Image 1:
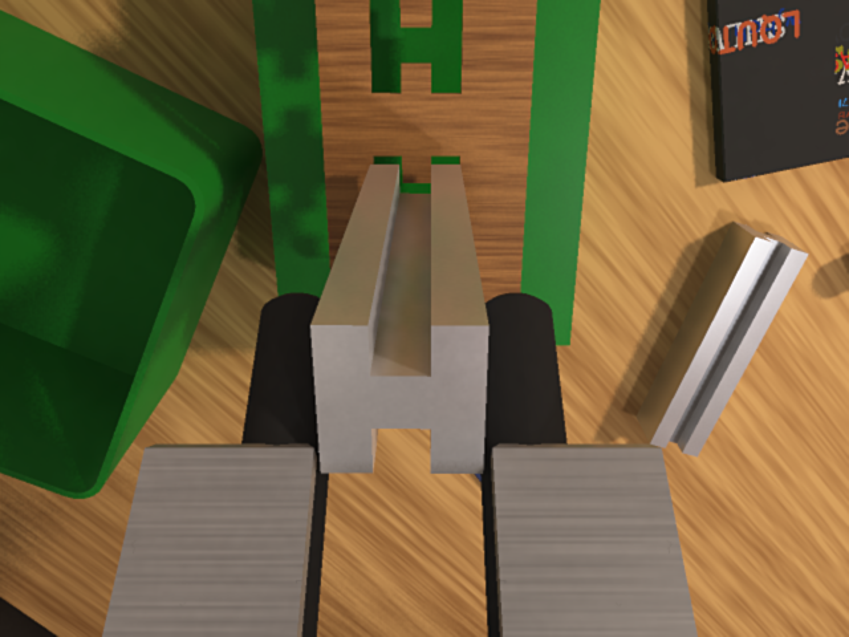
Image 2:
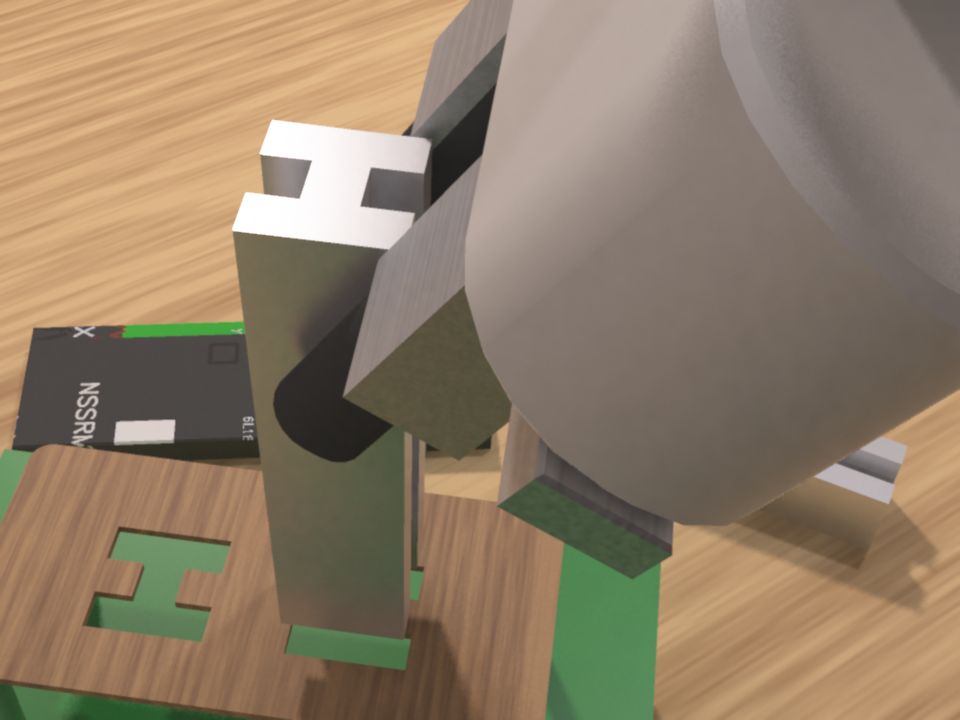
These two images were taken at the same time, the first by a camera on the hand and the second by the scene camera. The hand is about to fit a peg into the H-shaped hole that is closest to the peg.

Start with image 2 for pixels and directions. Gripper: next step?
It's lined up and straight, so guide it straight in.
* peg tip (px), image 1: [415, 208]
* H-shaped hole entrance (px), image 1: [416, 198]
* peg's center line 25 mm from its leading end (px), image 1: [413, 240]
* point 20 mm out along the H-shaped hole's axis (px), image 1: [415, 220]
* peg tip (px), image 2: [353, 579]
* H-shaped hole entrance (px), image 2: [355, 609]
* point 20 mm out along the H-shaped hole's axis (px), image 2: [352, 546]
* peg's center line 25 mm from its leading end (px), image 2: [350, 495]
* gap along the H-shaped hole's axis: 10.1 mm
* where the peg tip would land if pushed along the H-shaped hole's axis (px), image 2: [355, 609]
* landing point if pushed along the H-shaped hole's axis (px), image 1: [416, 198]
